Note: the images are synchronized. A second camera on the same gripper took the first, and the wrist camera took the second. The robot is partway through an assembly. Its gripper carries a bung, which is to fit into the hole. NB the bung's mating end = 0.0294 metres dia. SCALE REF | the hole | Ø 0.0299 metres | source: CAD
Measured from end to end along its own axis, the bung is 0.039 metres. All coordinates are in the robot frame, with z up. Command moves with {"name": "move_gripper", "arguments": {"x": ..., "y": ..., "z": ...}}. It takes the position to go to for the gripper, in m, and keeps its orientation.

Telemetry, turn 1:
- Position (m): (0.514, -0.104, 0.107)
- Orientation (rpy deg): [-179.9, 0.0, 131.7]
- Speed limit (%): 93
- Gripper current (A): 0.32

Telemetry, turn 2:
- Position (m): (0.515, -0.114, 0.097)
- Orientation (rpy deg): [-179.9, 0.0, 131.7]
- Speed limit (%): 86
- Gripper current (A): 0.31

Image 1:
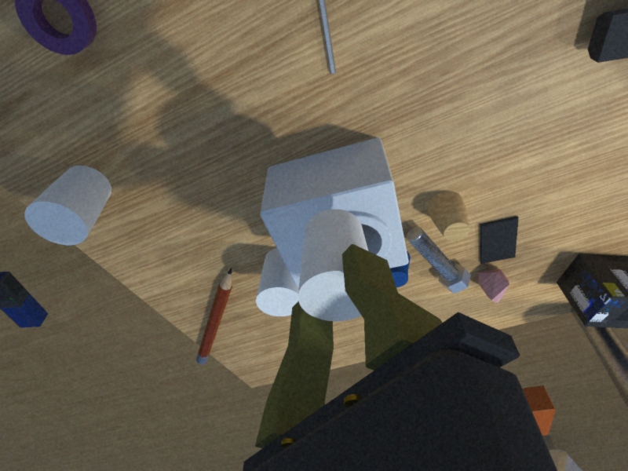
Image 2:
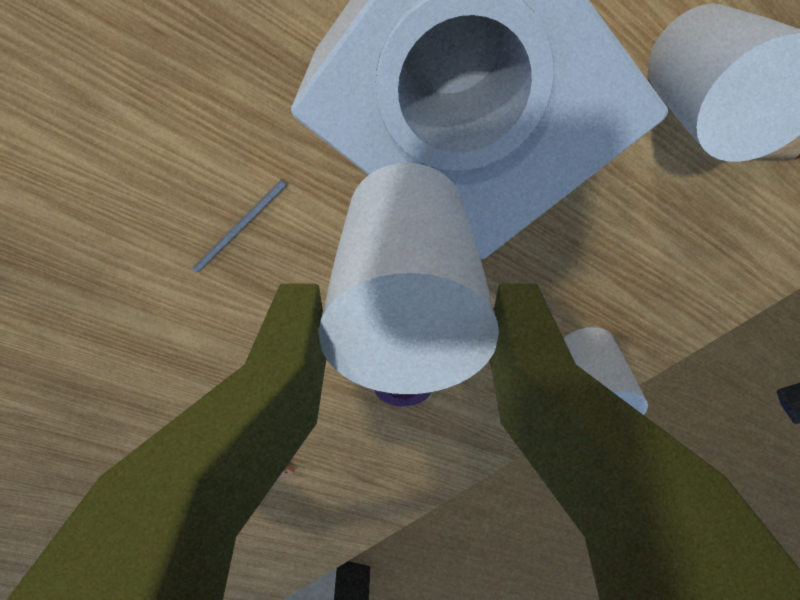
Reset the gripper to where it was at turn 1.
{"name": "move_gripper", "arguments": {"x": 0.514, "y": -0.104, "z": 0.107}}
